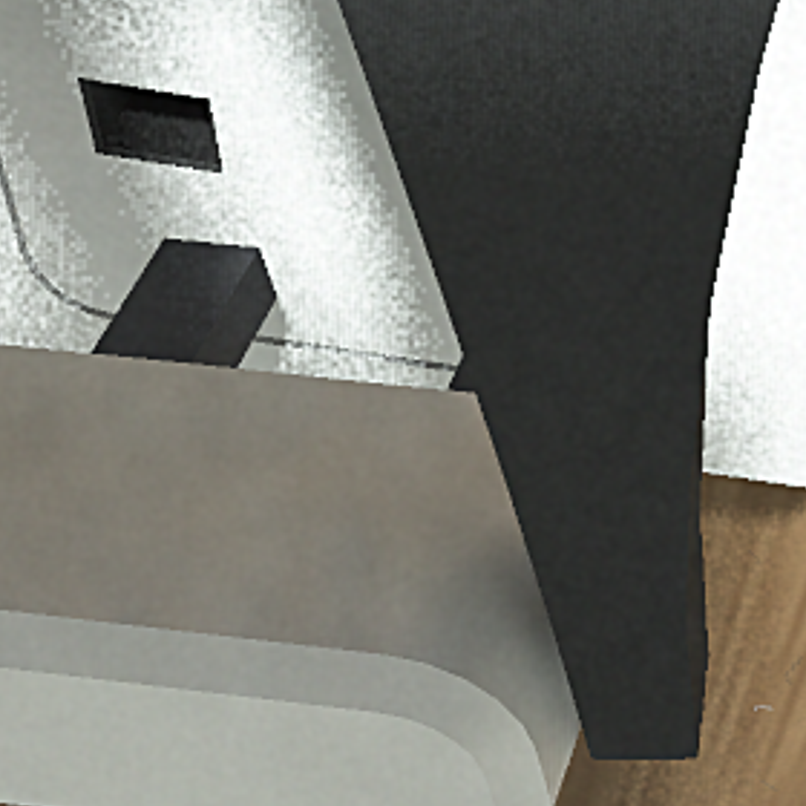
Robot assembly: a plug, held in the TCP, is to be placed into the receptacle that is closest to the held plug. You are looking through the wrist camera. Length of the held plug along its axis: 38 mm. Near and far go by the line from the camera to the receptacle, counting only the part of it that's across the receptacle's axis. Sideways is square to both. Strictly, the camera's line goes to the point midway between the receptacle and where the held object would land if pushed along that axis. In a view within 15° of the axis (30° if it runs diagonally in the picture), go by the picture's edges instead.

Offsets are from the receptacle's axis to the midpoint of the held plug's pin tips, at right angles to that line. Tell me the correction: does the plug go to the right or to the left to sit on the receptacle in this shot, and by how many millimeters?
To the left, 6.3 millimeters

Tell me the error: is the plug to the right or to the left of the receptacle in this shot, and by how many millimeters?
To the right, 6.3 millimeters

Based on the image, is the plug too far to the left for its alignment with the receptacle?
No

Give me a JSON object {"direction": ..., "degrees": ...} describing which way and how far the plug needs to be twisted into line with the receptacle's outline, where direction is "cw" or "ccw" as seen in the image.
{"direction": "cw", "degrees": 9.0}

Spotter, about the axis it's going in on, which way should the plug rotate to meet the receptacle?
Clockwise

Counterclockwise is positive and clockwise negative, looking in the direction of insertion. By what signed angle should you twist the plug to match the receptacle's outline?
-9.0°

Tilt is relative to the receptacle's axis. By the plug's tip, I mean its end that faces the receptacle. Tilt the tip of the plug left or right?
Left
